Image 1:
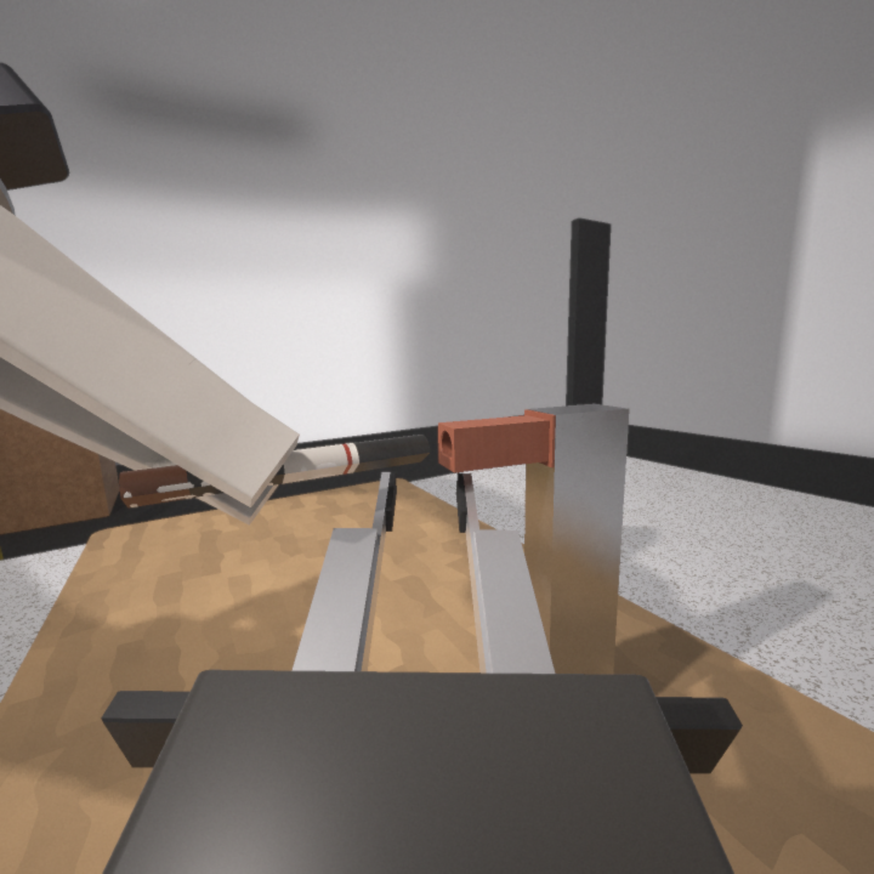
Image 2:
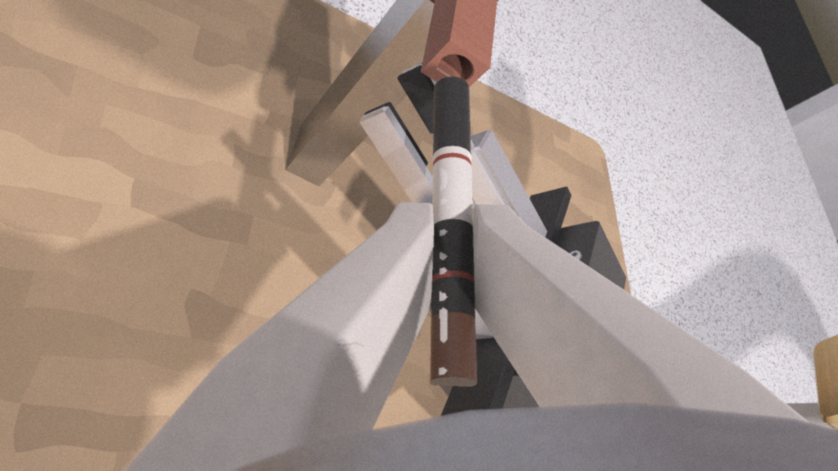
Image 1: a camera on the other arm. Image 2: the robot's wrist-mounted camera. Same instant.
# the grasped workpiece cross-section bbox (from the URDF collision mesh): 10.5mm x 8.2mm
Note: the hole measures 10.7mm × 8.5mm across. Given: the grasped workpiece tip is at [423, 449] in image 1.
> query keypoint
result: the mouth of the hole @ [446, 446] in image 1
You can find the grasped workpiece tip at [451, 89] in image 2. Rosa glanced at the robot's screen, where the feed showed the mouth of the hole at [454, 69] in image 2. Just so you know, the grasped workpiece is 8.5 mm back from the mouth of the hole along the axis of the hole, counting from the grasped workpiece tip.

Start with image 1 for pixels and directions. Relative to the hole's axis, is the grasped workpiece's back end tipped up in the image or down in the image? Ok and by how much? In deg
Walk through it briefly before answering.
Tip at [423, 449]
50 mm back along its center line: [271, 471]
If it were straight, that would be at [269, 465]
The difference has a component of 5.9 px down in the image
At about 3.32 px/mm, that's 5.9 / 3.32 = 1.8 mm
Its back end leans asin(1.8 / 50) = 2° that way, so its tip points up in the image
So: Down, 2°
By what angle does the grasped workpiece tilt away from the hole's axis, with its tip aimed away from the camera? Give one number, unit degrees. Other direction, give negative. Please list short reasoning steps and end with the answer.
If it were straight, the grasped workpiece would be seen about 72° from end-on
It's seen about 64° from end-on
Its back end leans 72 - 64 = 8° towards the camera, so its tip points away from the camera
So: 8
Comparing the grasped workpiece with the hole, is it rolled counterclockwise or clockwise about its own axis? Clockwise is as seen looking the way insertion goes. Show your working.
Across its tip, its midline runs from [419, 438] to [426, 460]
Matched to the hole, that would run from [422, 437] to [423, 461]
So it's rolled about 33° counterclockwise
So: Counterclockwise
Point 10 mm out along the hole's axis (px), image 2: [451, 92]
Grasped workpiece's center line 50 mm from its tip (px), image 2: [452, 239]
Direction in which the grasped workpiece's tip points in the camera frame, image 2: [0.02, -0.88, 0.47]
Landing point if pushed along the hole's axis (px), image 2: [454, 69]
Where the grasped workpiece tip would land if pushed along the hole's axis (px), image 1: [446, 447]
